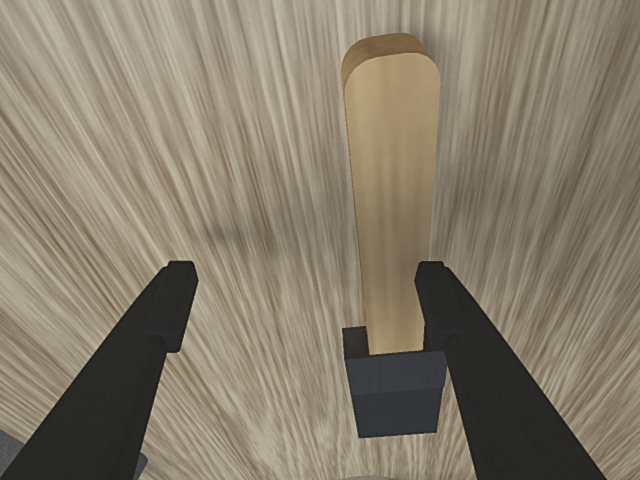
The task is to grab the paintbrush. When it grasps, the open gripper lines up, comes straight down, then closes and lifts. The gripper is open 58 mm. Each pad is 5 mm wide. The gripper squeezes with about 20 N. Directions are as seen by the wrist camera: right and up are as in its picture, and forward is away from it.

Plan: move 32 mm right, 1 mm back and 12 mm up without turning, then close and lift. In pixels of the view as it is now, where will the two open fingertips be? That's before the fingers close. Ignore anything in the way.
[318, 223] and [537, 224]

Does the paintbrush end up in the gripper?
Yes.
